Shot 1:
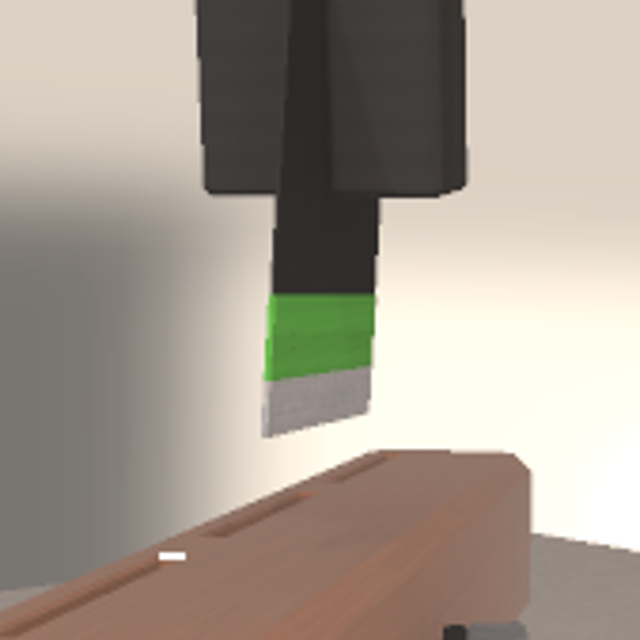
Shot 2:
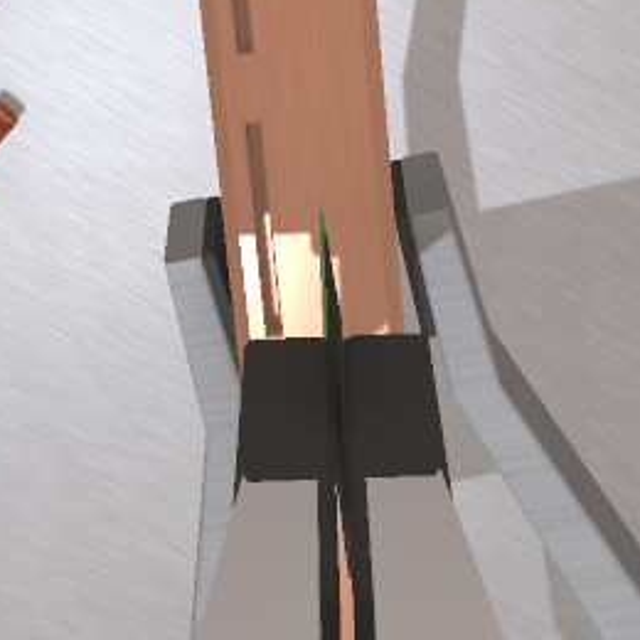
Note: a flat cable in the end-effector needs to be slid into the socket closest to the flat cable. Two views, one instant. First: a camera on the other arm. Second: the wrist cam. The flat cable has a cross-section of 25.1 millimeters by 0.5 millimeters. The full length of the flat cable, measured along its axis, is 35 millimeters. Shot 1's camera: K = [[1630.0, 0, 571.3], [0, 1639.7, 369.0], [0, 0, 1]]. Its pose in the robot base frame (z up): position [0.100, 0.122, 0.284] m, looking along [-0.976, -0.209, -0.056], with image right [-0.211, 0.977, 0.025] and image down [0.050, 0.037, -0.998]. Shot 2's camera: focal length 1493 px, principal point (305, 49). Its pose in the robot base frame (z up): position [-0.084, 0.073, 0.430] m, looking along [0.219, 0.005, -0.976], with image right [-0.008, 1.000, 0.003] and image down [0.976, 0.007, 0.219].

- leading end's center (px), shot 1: (320, 424)
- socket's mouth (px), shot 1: (264, 512)
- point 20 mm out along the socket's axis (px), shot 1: (264, 267)
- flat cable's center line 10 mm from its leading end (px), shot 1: (327, 294)
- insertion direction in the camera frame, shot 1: [-0.01, 1.00, 0.05]
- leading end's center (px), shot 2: (323, 306)
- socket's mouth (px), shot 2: (263, 231)
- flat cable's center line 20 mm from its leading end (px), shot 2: (335, 382)
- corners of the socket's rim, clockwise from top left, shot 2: (245, 124), (259, 123), (280, 334), (267, 335)
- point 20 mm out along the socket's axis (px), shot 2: (256, 295)
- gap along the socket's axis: 8.0 mm
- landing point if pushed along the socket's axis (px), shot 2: (323, 280)
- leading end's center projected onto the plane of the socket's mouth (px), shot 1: (319, 526)

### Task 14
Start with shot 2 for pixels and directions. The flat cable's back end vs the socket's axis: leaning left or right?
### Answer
right

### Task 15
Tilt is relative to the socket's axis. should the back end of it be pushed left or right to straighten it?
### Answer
left

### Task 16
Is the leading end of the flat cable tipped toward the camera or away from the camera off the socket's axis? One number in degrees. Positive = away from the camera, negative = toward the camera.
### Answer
+1

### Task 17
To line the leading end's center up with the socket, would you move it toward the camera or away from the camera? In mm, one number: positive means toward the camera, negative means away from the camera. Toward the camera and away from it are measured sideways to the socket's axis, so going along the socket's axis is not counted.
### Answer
+5.8

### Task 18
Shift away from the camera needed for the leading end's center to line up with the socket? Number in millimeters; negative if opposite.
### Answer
-5.8

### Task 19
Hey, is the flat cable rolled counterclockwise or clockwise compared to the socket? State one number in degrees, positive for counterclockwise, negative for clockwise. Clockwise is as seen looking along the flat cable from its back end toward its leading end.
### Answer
-3

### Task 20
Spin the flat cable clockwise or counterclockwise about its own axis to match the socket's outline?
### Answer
counterclockwise
